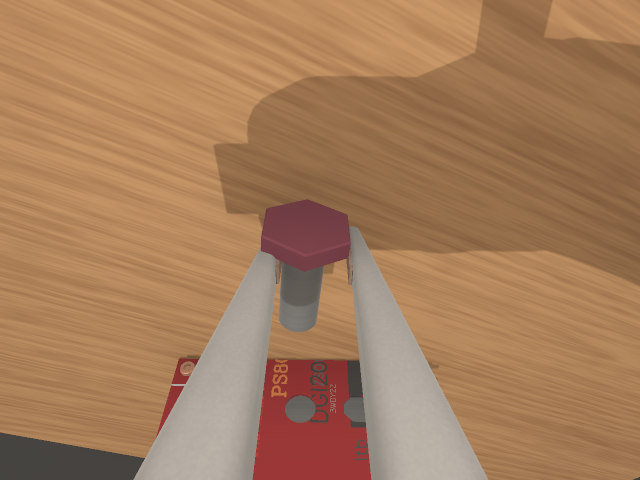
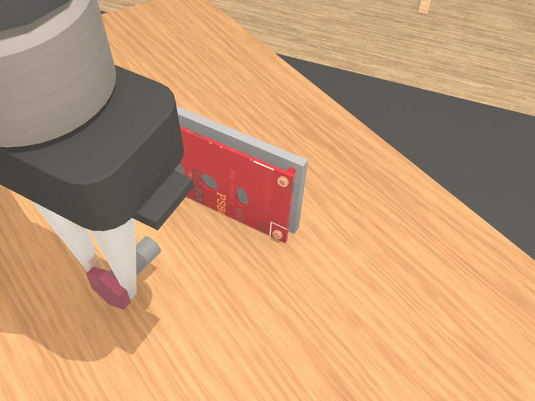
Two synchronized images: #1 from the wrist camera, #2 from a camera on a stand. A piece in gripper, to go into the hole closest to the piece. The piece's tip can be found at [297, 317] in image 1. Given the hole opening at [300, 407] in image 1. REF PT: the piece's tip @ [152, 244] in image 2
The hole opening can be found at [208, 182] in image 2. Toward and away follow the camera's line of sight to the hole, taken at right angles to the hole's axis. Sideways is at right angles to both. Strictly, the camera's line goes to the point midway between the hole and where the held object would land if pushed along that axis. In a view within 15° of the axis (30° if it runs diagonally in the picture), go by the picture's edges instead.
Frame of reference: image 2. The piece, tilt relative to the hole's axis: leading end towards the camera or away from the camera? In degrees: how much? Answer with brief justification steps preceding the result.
If it were straight, the piece would be seen about 62° from end-on
It's seen about 68° from end-on
Its rear end leans 68 - 62 = 6° away from the camera, so its leading end points towards the camera
=> 6° towards

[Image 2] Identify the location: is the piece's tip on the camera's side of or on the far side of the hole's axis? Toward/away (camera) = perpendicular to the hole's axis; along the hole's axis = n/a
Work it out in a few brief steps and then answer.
Image 2: leading end at [152, 244], hole at [208, 182]
Image 1: leading end at [297, 317], hole at [300, 407]
Let g be the gap along the axis, d the offset away from image 2's camera, and s the offset to the right in image 2
s ≈ 1.1 mm
In image 2 it looks 47.6 mm out along the axis: 0.81 g + 0.59 d = 47.6
In image 1 it looks 0.1 mm across the axis (right is positive): 0.55 d - 0.83 s = 0.1
Solving: g = 57.4 mm, d = 1.8 mm
=> Far side
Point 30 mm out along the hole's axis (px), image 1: [299, 368]
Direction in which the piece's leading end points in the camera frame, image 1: [-0.09, 0.80, 0.59]
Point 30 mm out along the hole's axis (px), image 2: [180, 212]
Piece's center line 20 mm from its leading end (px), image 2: [127, 268]
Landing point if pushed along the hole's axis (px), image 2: [208, 185]
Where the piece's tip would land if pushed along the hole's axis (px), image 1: [300, 402]

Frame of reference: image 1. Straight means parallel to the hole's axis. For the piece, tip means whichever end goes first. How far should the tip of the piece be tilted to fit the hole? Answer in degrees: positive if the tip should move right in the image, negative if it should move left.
+5°

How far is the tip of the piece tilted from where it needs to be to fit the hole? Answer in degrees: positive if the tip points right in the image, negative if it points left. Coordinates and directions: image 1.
-5°
